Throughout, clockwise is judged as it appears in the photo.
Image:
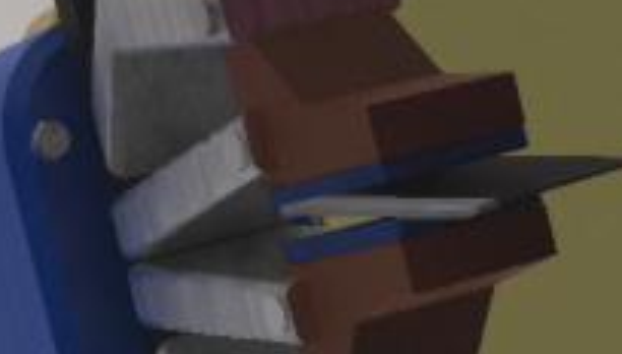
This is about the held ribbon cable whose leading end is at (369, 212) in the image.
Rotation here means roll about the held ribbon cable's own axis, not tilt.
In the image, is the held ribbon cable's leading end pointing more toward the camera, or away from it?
Toward

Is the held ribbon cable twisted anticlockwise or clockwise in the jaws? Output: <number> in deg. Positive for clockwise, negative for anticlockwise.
14

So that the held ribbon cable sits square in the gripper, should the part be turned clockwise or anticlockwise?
Anticlockwise
